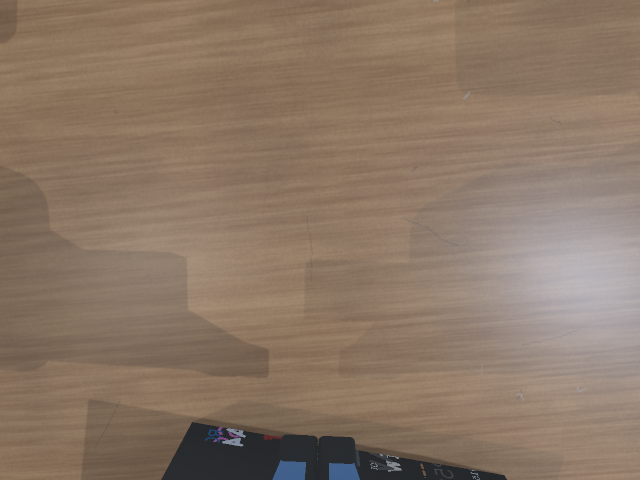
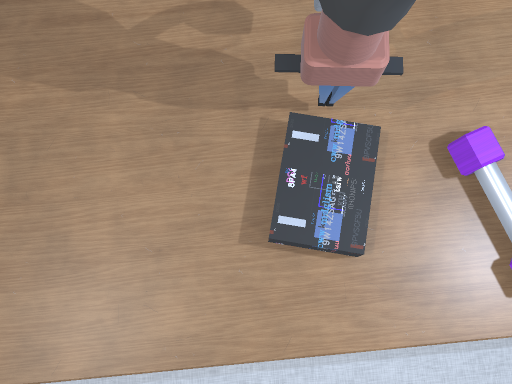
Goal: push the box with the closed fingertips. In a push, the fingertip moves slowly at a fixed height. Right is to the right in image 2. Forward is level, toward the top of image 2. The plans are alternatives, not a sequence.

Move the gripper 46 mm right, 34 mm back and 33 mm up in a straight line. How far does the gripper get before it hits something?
All the way

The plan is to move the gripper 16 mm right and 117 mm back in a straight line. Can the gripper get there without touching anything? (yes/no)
no

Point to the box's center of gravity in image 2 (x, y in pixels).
(323, 185)

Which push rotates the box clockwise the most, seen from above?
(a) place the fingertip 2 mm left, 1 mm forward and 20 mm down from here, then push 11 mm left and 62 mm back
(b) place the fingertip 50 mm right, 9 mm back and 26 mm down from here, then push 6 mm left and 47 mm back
(b)

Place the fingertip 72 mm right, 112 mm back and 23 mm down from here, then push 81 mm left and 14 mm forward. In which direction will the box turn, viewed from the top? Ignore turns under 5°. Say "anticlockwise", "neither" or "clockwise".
clockwise

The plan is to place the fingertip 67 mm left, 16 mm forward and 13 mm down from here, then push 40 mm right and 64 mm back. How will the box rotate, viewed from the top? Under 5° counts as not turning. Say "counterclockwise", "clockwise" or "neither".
clockwise

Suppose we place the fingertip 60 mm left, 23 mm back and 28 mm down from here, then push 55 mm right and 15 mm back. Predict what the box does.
It slides, and turns clockwise by about 25° (seen from above).

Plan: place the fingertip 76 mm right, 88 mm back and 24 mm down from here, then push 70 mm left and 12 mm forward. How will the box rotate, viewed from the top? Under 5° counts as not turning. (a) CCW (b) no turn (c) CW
a

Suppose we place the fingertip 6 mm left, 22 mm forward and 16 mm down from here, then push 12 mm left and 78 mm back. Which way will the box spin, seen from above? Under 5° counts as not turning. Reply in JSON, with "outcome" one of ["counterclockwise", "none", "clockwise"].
{"outcome": "counterclockwise"}

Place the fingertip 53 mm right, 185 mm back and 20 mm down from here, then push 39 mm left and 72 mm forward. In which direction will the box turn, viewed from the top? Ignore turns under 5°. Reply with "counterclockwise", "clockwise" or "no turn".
clockwise

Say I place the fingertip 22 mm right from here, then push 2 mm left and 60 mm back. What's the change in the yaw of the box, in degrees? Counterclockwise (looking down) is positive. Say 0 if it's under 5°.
-7
